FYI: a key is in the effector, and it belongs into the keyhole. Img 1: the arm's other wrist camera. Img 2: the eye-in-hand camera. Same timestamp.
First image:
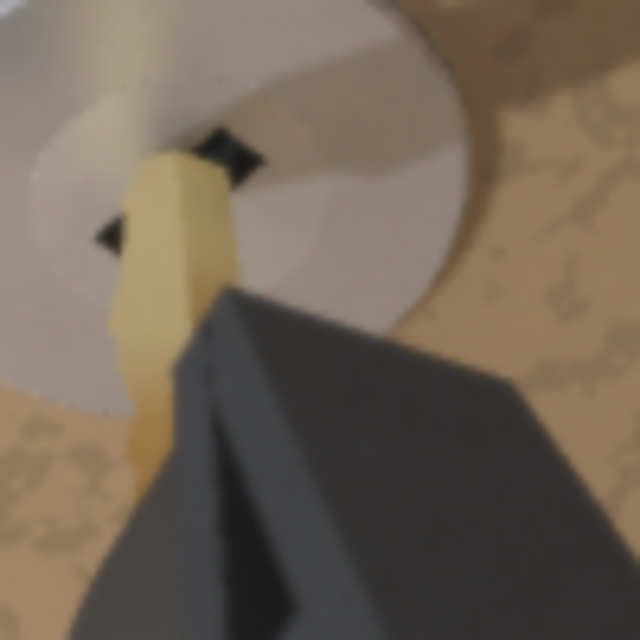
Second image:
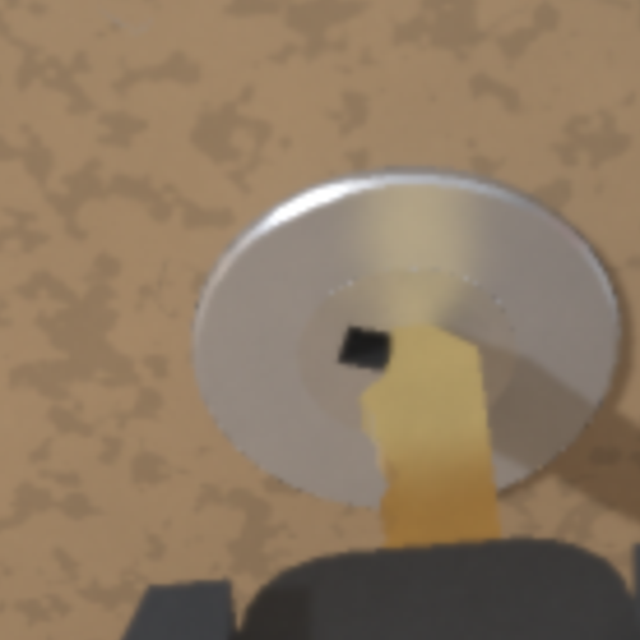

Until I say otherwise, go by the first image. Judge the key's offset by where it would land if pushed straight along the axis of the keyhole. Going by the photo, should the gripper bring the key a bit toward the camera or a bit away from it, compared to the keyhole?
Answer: A bit away from the camera, 1.0 mm.
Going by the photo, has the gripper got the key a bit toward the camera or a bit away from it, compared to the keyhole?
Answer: A bit toward the camera, 1.0 mm.
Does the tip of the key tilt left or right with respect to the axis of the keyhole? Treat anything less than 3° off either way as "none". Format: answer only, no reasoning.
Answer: none
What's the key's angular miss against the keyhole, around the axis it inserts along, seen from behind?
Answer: 19 degrees counterclockwise
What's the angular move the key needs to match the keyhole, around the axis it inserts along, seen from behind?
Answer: 19 degrees clockwise
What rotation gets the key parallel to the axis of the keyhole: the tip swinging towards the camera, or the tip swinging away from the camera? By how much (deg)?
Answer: towards, 2°
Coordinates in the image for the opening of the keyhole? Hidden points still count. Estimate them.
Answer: [179, 199]
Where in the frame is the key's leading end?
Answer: [159, 187]
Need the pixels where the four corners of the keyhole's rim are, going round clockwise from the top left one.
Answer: [91, 238], [219, 124], [268, 160], [140, 272]
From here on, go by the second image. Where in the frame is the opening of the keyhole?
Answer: [407, 355]
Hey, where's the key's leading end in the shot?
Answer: [412, 342]
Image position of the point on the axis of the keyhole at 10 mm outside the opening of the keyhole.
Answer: [414, 457]
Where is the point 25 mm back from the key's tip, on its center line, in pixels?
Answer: [434, 604]
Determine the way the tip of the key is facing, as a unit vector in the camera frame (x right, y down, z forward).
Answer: [0.00, -0.51, 0.86]
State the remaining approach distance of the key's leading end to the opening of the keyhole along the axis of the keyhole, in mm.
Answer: 0.2 mm
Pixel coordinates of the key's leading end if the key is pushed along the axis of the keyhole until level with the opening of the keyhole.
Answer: [412, 340]
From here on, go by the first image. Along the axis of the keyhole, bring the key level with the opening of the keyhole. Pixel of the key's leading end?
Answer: [159, 185]
